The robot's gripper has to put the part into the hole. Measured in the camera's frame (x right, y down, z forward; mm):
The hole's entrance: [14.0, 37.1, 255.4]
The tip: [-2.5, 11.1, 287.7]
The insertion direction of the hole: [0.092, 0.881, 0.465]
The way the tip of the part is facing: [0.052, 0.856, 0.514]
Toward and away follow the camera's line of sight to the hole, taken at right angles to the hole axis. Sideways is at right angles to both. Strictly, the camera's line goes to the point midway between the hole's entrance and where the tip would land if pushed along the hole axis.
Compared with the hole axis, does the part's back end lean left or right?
Right

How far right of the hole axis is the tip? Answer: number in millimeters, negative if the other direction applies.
-14

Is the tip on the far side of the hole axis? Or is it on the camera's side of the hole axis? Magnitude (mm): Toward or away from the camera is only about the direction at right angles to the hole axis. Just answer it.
Far side, 41 mm

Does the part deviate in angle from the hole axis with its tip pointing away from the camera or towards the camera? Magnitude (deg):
Away, 3 degrees
